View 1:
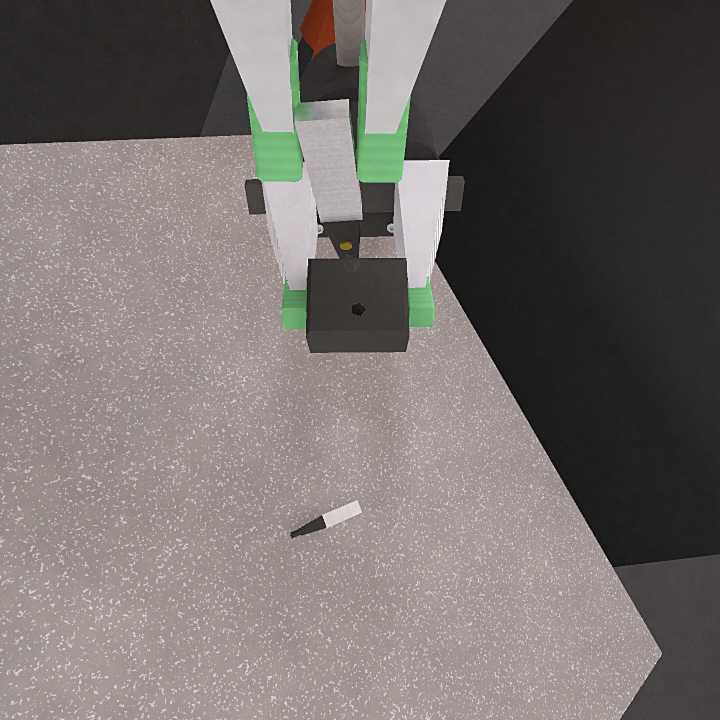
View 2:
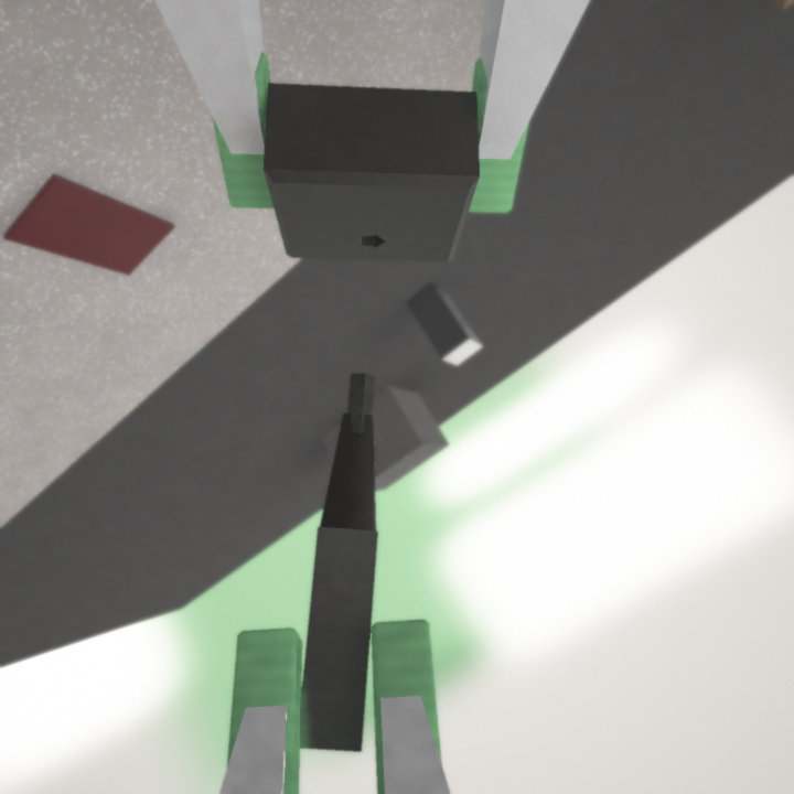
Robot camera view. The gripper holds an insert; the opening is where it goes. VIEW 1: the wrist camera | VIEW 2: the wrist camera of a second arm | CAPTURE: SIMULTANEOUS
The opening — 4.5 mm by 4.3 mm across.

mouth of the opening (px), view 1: [357, 309]
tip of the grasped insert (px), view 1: [351, 266]
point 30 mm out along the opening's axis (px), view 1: [356, 261]
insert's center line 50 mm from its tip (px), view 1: [325, 132]
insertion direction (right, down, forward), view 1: [0.00, 0.32, 0.95]
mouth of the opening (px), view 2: [371, 241]
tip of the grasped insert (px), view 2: [361, 375]
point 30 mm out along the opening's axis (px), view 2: [369, 407]
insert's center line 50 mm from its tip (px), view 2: [333, 705]
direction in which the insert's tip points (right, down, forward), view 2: [0.07, -0.97, 0.22]
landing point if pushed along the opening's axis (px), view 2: [363, 238]
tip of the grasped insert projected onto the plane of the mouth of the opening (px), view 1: [353, 305]

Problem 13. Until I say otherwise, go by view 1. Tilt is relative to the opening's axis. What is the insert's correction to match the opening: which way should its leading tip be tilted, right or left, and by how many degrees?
Left, 4 degrees

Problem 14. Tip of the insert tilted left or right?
Right

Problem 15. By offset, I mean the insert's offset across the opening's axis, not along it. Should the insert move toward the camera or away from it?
toward

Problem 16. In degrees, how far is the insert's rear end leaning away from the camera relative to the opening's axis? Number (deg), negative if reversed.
0
